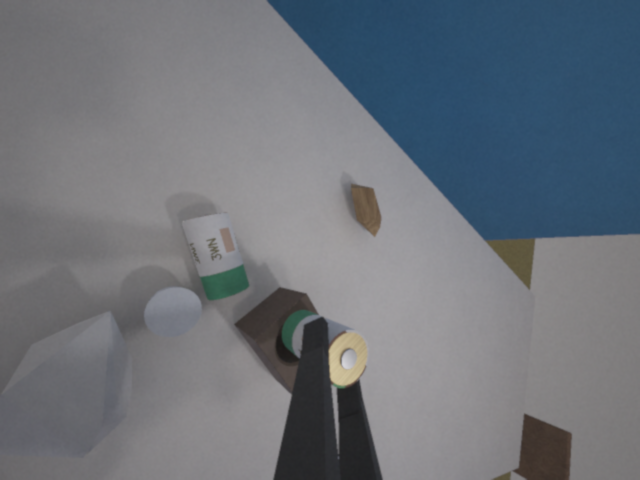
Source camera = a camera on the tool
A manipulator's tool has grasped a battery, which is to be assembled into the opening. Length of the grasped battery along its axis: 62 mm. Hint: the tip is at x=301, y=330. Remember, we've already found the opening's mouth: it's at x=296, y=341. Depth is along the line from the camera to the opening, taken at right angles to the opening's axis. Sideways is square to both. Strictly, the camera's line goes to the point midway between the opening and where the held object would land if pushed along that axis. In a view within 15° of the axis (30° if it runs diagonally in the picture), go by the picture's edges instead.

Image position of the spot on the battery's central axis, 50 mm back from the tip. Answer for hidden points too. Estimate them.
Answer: x=337, y=352
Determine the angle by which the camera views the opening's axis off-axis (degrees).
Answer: 36 deg
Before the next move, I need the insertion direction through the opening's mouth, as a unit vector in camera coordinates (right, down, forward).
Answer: [-0.60, 0.00, 0.80]
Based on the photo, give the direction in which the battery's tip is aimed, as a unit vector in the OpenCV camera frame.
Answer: [-0.52, 0.01, 0.86]
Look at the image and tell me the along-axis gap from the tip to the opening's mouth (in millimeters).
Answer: 3.1 mm
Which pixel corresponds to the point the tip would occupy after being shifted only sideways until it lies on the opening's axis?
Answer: x=298, y=342
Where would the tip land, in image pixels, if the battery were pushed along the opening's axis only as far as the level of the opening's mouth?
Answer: x=299, y=329
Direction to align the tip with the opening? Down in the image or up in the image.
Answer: down
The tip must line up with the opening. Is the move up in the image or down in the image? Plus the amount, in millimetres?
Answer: down, 8.5 mm
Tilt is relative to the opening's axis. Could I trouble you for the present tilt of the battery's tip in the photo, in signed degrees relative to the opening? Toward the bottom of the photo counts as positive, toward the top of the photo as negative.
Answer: -2°
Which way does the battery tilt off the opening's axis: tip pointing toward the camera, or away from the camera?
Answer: away
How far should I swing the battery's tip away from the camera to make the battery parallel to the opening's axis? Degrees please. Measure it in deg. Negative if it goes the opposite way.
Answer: -5
